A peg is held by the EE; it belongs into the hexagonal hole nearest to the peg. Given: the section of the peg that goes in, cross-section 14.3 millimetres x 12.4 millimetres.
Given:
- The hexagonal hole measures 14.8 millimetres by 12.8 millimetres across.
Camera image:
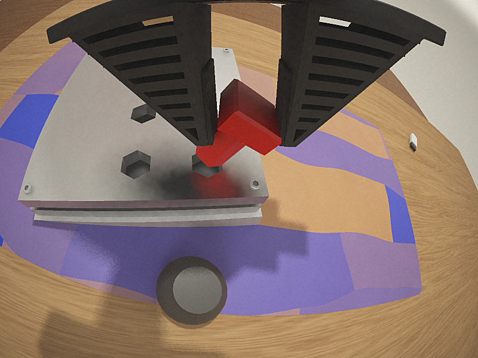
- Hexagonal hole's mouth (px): (207, 162)
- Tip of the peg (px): (208, 154)
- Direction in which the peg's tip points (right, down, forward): [-0.63, 0.44, 0.64]
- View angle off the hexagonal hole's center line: 34°
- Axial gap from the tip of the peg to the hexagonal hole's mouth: 3.8 mm
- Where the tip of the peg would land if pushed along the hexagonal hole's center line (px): (207, 159)
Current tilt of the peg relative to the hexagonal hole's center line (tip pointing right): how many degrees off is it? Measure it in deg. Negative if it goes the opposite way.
-26
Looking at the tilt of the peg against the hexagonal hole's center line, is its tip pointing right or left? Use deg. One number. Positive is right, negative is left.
-26
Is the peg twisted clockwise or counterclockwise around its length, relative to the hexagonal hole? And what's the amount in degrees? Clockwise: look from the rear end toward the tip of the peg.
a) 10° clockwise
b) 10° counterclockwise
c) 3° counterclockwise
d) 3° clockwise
a
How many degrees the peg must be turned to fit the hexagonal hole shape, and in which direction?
10° counterclockwise
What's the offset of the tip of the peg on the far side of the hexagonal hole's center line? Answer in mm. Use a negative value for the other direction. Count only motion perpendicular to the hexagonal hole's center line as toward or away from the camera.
1.7
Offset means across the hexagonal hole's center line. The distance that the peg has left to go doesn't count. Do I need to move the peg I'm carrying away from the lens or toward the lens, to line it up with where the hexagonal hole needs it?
I need to move it toward the lens.
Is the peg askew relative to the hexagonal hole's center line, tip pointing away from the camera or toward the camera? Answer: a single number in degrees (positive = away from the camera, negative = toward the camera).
-5
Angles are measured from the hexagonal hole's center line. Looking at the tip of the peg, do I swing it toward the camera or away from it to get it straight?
Away
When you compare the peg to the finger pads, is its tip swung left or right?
Left
